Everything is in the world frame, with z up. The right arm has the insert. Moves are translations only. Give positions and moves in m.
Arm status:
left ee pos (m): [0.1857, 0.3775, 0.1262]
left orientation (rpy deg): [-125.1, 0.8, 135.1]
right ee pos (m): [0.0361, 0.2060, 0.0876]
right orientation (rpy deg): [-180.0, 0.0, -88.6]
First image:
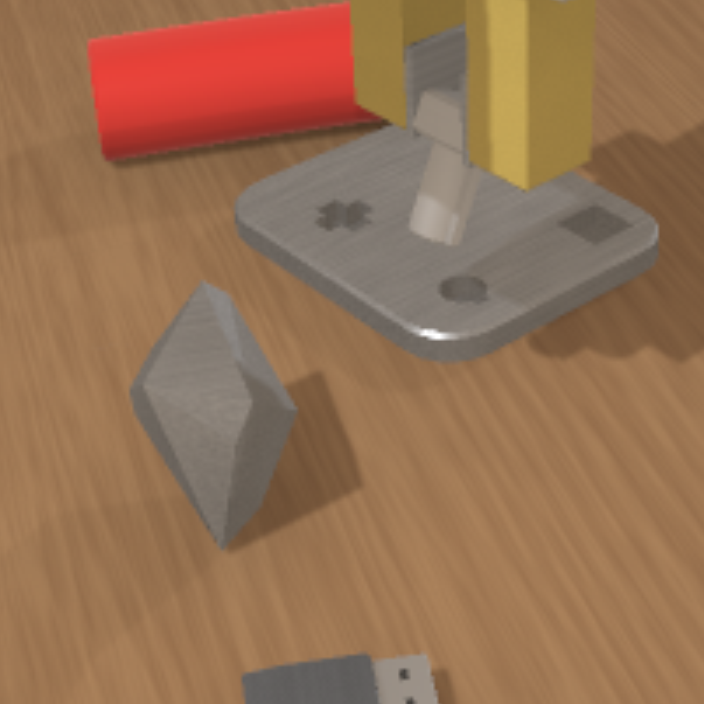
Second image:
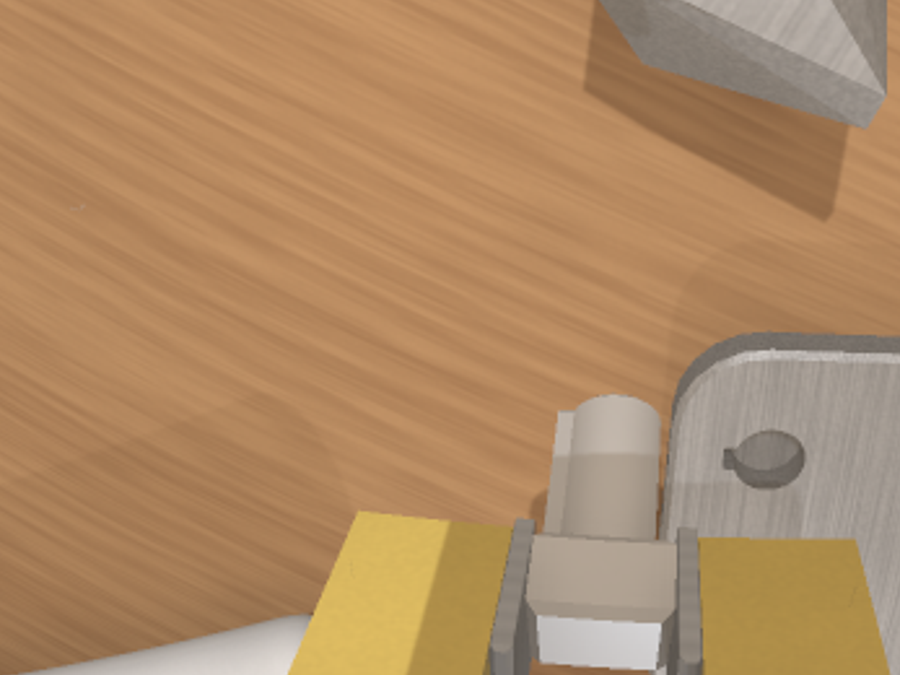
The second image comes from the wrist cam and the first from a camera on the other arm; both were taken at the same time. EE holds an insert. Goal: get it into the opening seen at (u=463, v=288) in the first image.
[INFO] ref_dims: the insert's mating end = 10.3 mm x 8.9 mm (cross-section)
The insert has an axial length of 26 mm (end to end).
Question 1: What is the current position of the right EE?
[0.0361, 0.2060, 0.0876]
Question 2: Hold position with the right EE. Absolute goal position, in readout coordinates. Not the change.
[0.0361, 0.2060, 0.0876]
